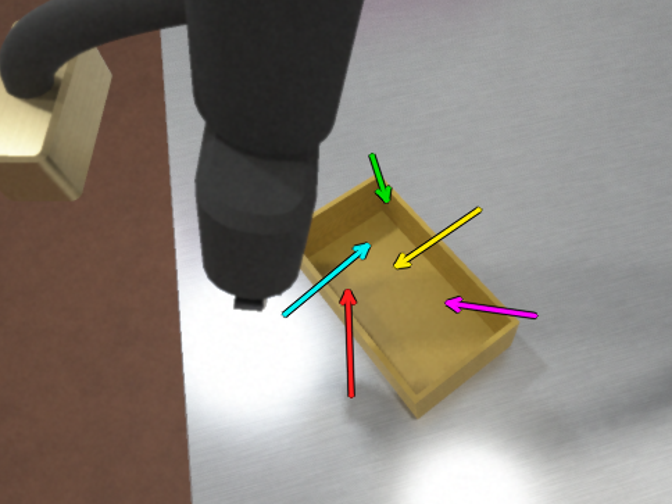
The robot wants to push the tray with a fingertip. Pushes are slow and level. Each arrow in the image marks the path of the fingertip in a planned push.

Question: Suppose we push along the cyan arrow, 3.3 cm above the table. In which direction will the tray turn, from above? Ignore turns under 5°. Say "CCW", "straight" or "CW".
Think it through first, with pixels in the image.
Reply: The push goes from [284, 314] to [367, 245].
In the image, it goes mostly right.
The center of mass is at [397, 293]. Projected to the push's height, it's at [395, 283].
The push's line passes above the center of mass.
Pushing right, above the center of mass, turns it clockwise.
Answer: CW
